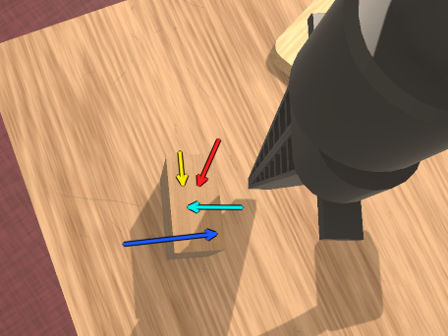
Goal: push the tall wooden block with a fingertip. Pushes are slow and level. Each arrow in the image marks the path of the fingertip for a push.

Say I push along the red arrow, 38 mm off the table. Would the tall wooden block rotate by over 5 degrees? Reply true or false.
false
